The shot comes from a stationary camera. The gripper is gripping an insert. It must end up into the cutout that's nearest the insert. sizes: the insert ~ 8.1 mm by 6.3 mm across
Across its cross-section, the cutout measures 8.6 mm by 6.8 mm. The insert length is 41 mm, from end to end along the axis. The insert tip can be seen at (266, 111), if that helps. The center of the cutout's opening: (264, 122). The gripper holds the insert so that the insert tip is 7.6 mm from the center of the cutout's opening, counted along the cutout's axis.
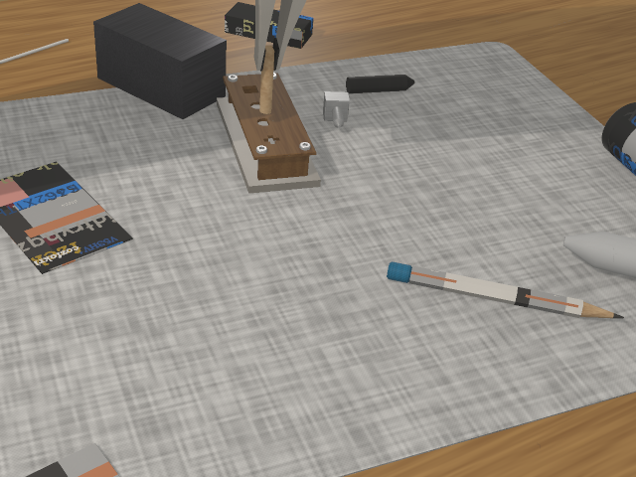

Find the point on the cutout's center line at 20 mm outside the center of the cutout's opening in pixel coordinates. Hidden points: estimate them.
(265, 92)
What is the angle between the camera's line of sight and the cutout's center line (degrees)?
59 degrees
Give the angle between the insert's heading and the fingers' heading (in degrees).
21 degrees
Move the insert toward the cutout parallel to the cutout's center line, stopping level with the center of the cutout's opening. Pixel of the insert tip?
(265, 122)
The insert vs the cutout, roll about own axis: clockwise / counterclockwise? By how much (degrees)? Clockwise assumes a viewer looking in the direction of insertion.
Can't tell exactly from this view: somewhere between 30 degrees clockwise and 4 degrees counterclockwise. I'd look again from closer, or from another side.
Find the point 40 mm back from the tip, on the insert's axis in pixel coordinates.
(269, 49)
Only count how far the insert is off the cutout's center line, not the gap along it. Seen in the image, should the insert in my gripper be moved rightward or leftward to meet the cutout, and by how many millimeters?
Leftward, 0.9 mm
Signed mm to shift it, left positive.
0.9 mm
